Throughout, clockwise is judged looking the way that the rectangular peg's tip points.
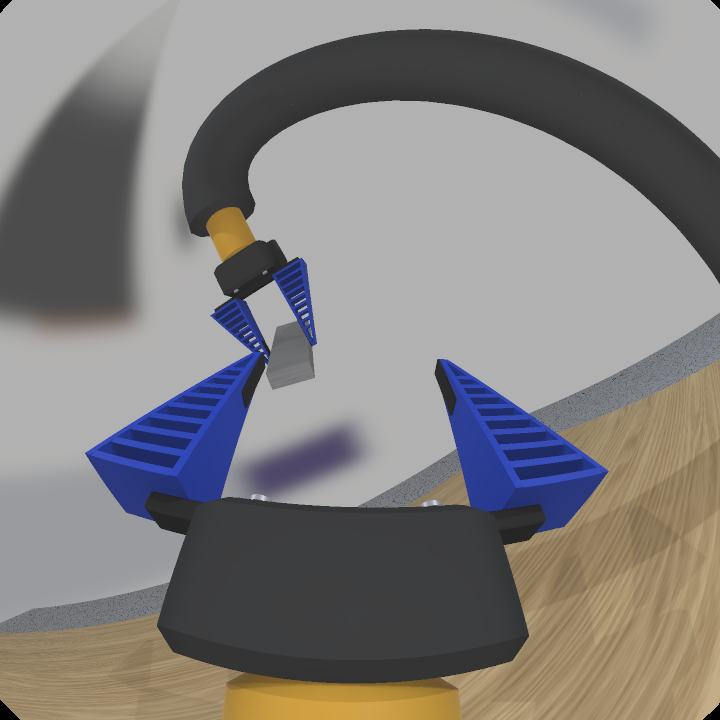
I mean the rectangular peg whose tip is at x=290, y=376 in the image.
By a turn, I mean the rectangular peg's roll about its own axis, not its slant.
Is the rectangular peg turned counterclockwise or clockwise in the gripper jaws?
counterclockwise
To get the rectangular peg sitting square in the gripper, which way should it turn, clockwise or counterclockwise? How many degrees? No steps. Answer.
14° clockwise
